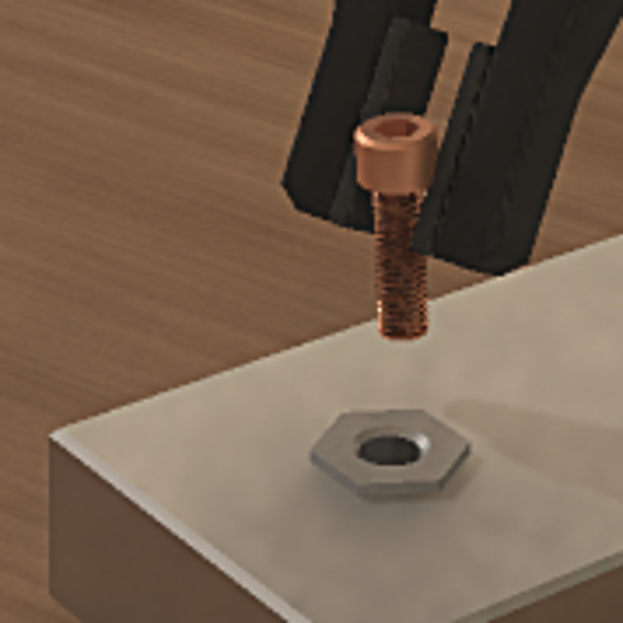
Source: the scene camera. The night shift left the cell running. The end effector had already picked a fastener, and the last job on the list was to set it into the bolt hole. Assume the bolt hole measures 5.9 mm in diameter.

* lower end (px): x=403, y=330
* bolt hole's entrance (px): x=390, y=445
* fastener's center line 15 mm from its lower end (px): x=398, y=186
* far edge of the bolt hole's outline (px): x=391, y=429
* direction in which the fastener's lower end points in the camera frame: [0.01, 0.95, 0.32]
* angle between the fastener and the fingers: 30°
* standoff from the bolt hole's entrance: 4.1 mm
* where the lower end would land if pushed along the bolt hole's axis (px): x=402, y=368
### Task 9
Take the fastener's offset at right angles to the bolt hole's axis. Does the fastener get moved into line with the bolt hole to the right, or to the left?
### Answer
left
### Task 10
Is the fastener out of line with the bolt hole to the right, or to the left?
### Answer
right
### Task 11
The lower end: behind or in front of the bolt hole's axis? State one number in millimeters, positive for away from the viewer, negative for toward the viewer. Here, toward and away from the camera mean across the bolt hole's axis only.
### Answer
14.3
